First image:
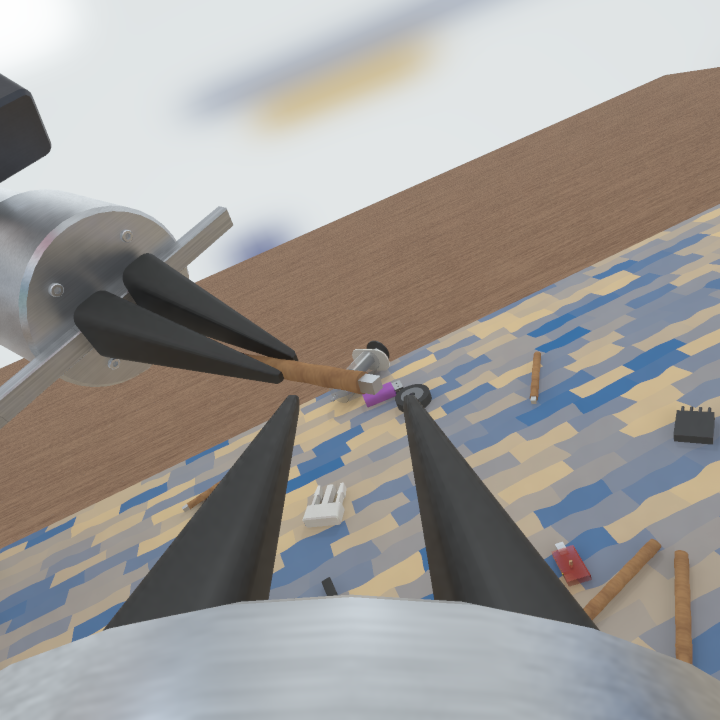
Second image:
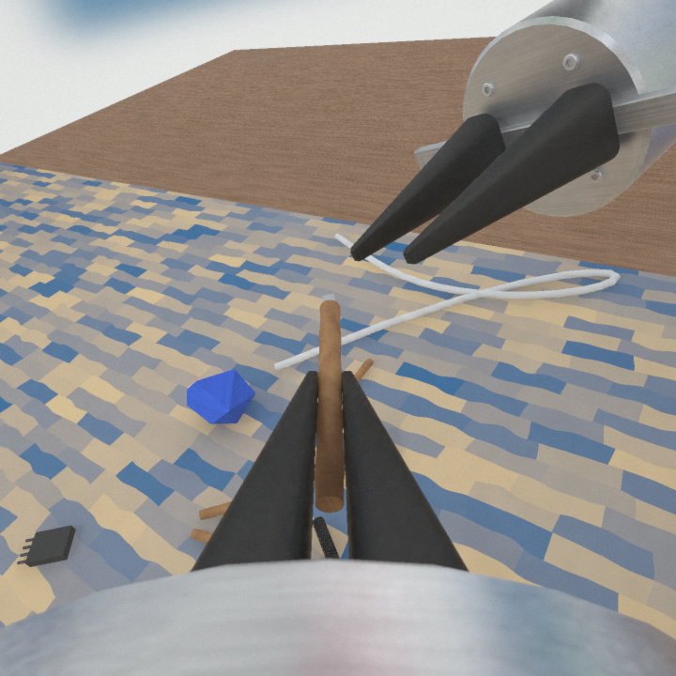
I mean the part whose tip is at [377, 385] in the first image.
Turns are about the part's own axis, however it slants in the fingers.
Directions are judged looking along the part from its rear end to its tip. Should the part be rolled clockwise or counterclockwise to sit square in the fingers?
Clockwise
